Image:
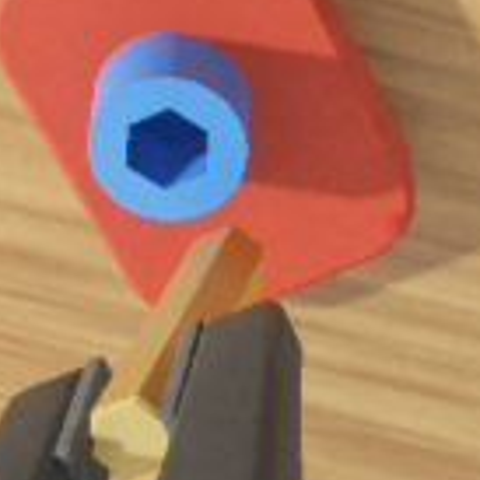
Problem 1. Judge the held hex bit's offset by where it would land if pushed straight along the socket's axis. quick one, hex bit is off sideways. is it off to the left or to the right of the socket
to the right

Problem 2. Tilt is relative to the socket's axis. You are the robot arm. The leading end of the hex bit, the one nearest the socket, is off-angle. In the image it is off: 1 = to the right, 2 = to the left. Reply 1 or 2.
1

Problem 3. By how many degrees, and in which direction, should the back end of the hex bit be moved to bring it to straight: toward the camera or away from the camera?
11°, away from the camera

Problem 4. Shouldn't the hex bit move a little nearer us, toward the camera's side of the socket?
Yes

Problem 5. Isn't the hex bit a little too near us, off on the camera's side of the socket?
No

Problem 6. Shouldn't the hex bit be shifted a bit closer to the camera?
Yes
